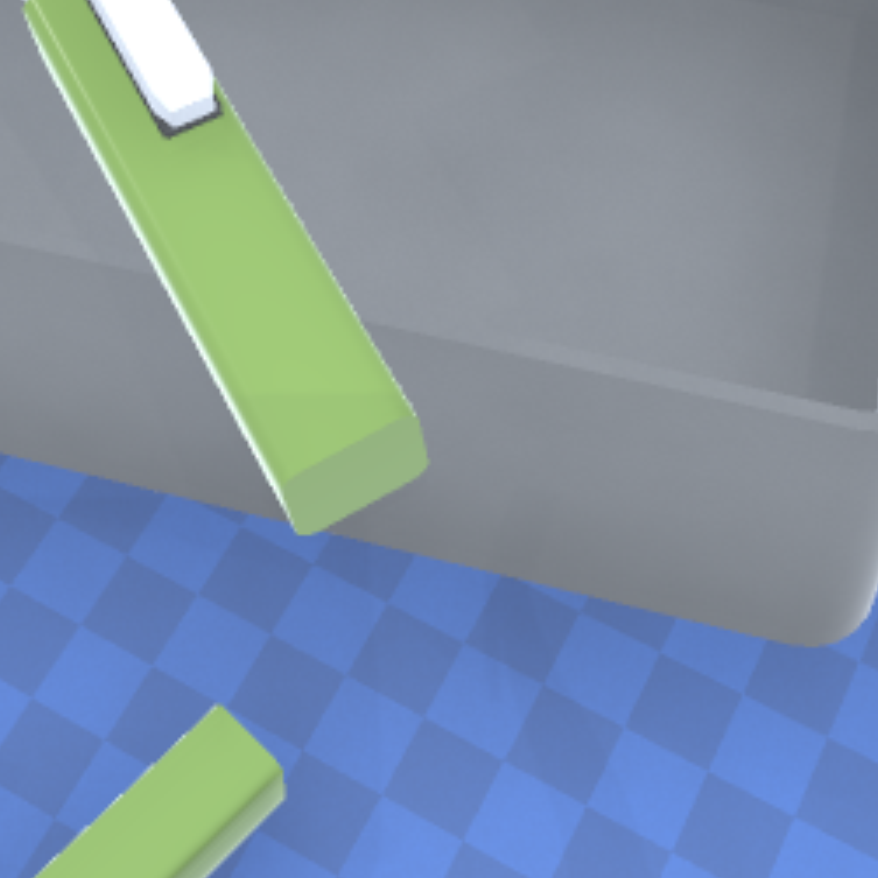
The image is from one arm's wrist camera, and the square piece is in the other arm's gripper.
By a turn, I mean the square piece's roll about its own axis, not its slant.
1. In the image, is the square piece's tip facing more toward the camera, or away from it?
Toward

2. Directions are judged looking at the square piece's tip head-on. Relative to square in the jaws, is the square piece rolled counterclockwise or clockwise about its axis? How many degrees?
Counterclockwise, 7°

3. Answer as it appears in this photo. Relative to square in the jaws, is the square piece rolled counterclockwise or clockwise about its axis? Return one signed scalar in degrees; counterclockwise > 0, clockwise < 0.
+7
